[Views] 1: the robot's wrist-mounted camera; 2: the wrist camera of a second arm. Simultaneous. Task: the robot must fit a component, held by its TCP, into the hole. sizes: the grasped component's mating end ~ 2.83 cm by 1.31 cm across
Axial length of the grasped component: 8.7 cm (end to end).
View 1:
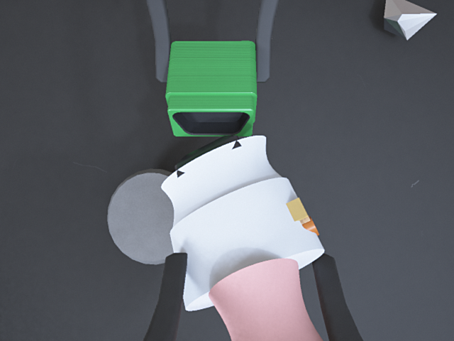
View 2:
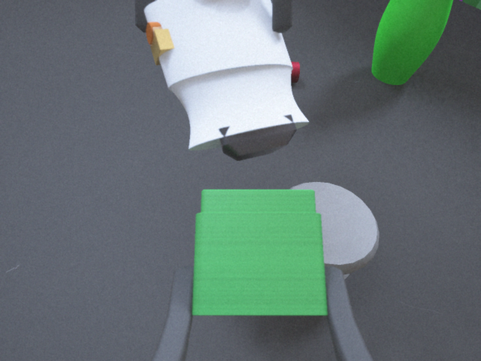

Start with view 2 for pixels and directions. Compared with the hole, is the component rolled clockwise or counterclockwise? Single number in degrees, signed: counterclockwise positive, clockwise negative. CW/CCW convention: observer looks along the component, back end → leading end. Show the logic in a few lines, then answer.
Across its leading end, its midline runs from (233, 159) to (282, 148)
Matched to the hole, that would run from (232, 161) to (284, 146)
So it's rolled about 20° counterclockwise
=> 20
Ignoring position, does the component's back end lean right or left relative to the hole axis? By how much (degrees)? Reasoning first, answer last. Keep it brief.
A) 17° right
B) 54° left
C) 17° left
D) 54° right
Leading end at (258, 153)
50 mm back along its center line: (216, 23)
If it were straight, that would be at (256, 31)
The difference has a component of 38.8 px left
At about 2.69 px/mm, that's 38.8 / 2.69 = 14.4 mm
Its back end leans asin(14.4 / 50) = 17° that way, so its leading end points right
=> C
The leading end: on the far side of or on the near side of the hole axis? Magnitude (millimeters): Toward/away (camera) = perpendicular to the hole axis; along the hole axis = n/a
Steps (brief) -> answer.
View 2: leading end at (258, 153), hole at (257, 197)
View 1: leading end at (208, 151), hole at (211, 124)
Let g be the gap along the axis, d the offset away from view 2's camera, and s the offset to the right in view 2
s ≈ 0.8 mm
In view 2 it looks 15.0 mm out along the axis: 0.97 g - 0.26 d = 15.0
In view 1 it looks 11.2 mm out along the axis: 0.83 g + 0.56 d + 0.02 s = 11.2
Solving: g = 14.9 mm, d = -2.1 mm
=> near side, 2.1 mm
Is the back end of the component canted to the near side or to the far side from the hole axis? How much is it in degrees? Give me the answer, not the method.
near side, 11°
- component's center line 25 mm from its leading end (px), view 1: (225, 200)
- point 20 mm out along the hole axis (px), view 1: (210, 164)
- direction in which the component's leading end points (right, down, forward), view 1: [-0.28, -0.76, 0.58]
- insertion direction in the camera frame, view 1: [0.01, -0.89, 0.46]
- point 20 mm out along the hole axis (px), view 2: (256, 142)
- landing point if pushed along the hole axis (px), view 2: (259, 195)
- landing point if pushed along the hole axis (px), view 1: (209, 121)
